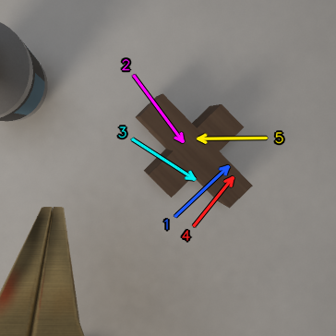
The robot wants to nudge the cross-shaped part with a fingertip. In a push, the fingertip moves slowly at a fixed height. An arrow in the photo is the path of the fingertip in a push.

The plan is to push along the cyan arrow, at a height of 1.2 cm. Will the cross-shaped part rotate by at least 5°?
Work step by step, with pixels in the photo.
The push goes from (132, 139) to (194, 178).
In the photo, it goes mostly right.
The center of mass is at (191, 149).
The push's line passes below the center of mass.
Pushing right, below the center of mass, turns it counterclockwise.
Answer: Yes.
